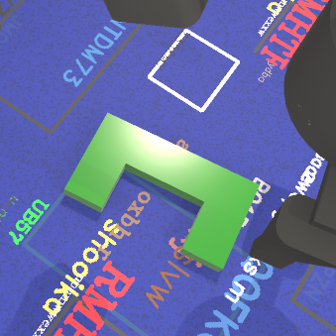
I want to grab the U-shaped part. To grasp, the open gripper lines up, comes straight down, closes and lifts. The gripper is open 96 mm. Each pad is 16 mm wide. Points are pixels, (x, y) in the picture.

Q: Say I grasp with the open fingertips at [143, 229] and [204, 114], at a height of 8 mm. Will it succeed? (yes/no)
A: yes
